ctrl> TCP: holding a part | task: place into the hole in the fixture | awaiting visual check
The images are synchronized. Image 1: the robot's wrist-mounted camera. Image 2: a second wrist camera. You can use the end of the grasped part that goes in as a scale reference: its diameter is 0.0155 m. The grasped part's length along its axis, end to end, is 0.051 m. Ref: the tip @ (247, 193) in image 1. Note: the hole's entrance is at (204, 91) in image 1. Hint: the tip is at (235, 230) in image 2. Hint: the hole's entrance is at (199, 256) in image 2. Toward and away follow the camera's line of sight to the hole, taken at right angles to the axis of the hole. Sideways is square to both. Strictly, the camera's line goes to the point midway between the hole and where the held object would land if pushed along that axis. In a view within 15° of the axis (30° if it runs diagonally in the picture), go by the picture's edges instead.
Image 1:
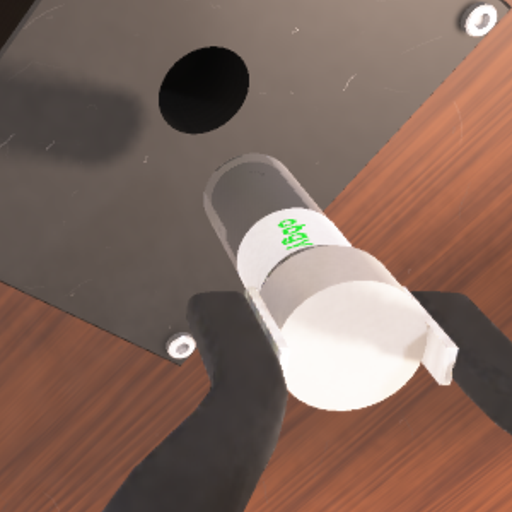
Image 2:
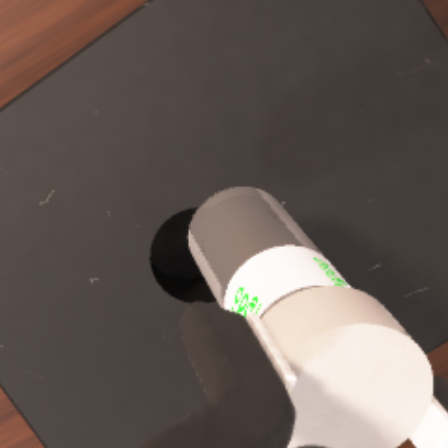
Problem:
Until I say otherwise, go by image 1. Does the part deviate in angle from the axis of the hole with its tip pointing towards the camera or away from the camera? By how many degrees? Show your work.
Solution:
If it were straight, the part would be seen about 40° from end-on
It's seen about 26° from end-on
Its back end leans 40 - 26 = 14° towards the camera, so its tip points away from the camera
So: 14° away
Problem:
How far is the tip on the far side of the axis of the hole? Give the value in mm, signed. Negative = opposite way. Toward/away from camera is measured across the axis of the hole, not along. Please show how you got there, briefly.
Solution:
Image 1: tip at (247, 193), hole at (204, 91)
Image 2: tip at (235, 230), hole at (199, 256)
Let g be the gap along the axis, d the offset away from image 1's camera, and s the offset to the right in image 1
s ≈ -5.7 mm
In image 1 it looks 18.3 mm out along the axis: 0.56 g + 0.83 d + 0.02 s = 18.3
In image 2 it looks -0.6 mm out along the axis: 0.21 g - 0.96 d - 0.17 s = -0.6
Solving: g = 23.0 mm, d = 6.7 mm
So: 6.7
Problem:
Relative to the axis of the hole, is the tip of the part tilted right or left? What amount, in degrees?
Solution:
2° right
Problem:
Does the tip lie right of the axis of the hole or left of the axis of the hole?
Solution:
Left
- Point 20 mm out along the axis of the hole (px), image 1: (247, 140)
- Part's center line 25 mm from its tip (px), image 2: (282, 298)
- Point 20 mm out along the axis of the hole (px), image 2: (213, 278)
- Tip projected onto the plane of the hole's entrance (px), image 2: (217, 210)
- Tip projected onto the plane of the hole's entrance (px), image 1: (198, 133)
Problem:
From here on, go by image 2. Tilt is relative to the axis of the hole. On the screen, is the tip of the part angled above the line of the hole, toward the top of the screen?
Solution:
Yes
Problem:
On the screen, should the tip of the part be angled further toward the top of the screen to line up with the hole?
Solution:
No
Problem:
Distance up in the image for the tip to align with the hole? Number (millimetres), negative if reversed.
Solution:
-8.4
